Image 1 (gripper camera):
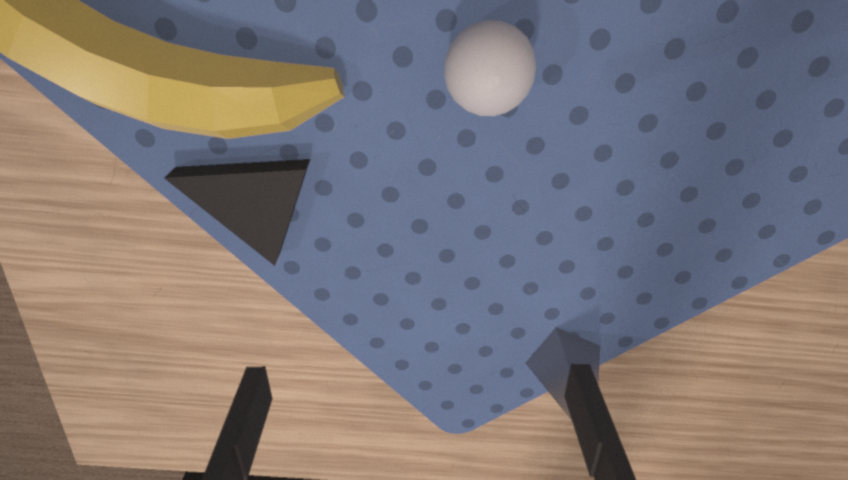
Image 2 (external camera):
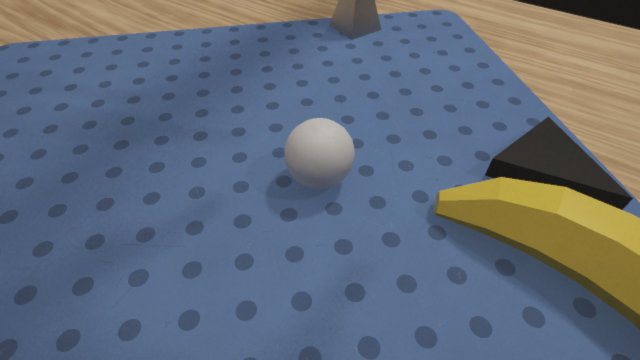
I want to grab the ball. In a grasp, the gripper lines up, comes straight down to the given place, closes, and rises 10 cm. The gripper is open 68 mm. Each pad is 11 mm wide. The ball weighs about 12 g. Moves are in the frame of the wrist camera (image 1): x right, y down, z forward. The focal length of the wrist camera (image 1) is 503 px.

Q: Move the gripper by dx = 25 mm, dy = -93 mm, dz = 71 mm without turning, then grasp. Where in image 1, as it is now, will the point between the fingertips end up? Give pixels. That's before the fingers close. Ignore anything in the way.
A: (487, 74)

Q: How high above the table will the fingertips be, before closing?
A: 20 mm

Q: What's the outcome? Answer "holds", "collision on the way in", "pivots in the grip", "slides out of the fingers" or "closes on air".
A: holds
